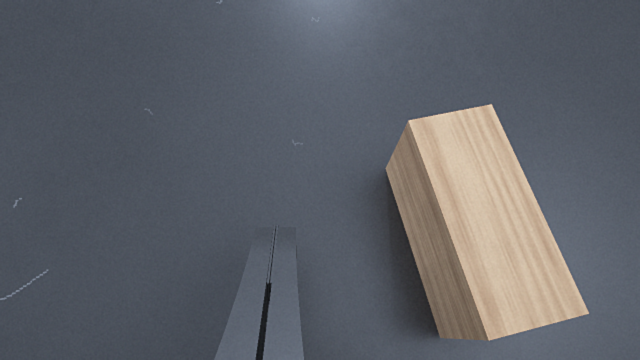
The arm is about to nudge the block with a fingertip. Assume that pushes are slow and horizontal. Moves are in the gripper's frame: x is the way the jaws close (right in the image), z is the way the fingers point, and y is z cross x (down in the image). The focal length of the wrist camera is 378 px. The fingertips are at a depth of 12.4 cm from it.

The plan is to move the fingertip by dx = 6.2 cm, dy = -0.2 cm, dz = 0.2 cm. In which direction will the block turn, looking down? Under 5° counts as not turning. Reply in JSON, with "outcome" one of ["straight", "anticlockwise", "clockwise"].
{"outcome": "straight"}
